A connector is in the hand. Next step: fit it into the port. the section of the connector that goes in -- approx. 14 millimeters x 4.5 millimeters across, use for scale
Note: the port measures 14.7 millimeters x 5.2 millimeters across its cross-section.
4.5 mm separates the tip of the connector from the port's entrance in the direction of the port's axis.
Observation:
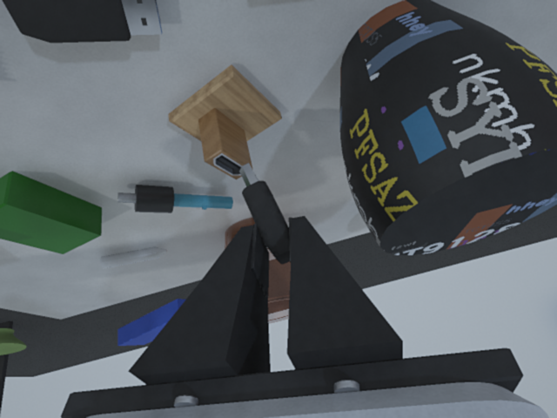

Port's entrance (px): [229, 166]
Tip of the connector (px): [248, 173]
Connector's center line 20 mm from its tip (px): [269, 217]
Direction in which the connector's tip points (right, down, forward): [-0.40, -0.83, 0.38]
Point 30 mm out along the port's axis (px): [242, 236]
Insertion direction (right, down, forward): [-0.21, -0.87, 0.45]
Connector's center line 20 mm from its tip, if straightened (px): [258, 219]
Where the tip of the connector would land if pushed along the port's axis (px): [246, 164]
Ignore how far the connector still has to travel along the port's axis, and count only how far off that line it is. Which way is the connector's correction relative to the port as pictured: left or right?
Left
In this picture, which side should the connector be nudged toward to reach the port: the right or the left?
It should be nudged toward the left.
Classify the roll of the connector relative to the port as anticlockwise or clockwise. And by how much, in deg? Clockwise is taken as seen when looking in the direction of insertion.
20° clockwise
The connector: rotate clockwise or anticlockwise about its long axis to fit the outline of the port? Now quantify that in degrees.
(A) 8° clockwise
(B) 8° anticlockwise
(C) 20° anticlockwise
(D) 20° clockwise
C
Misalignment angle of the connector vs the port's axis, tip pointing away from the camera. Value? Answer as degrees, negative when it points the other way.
-3
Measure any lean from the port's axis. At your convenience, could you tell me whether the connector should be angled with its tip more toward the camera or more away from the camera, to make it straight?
Away
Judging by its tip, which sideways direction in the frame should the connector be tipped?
Right
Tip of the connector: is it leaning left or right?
Left.
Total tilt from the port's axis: 12°
